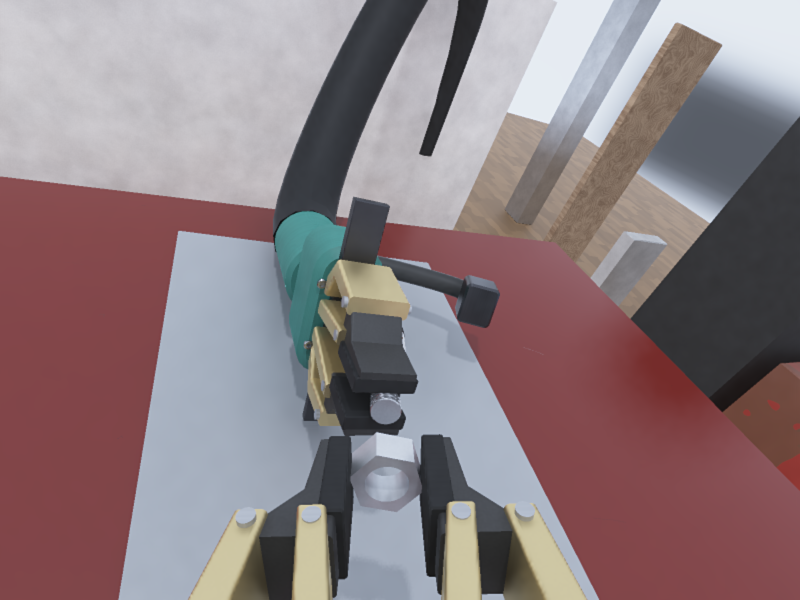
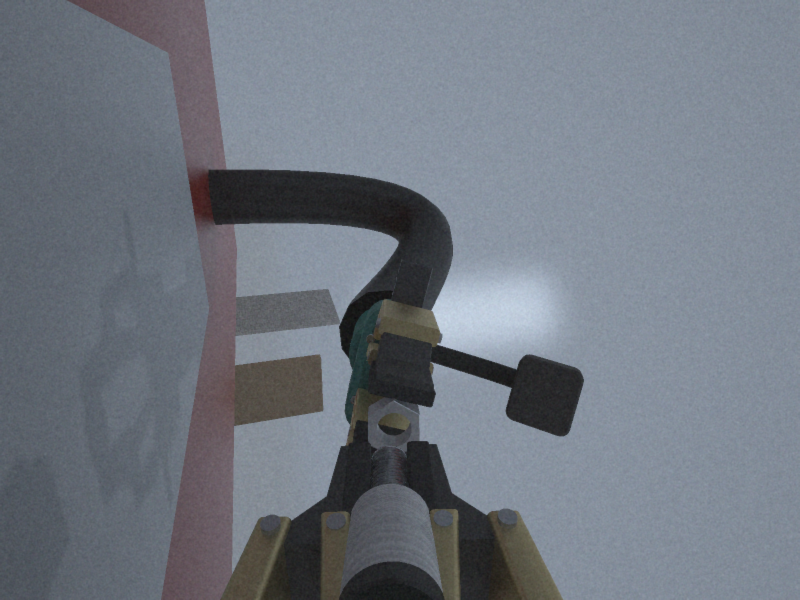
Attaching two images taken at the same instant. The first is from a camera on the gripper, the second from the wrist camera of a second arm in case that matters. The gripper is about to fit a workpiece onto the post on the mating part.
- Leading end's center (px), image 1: (386, 459)
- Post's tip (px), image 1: (385, 411)
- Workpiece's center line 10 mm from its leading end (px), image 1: (386, 484)
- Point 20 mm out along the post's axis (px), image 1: (386, 448)
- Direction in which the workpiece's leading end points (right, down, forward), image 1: [-0.04, -0.38, 0.93]
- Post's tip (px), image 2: (389, 462)
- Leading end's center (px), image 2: (394, 429)
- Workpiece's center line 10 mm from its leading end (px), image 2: (393, 419)
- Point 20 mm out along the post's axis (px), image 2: (389, 436)
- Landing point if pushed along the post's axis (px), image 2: (395, 464)
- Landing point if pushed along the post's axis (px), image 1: (385, 407)

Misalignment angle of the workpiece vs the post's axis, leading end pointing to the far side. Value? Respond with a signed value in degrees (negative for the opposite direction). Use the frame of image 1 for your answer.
0

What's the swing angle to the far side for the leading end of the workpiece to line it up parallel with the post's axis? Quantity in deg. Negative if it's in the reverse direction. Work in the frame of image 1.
0

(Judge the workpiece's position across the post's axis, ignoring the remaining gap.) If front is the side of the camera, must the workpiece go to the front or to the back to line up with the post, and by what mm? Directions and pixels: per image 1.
To the back, 2.0 mm.

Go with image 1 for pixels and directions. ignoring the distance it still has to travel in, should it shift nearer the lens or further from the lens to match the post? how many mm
further from the lens, 2.0 mm
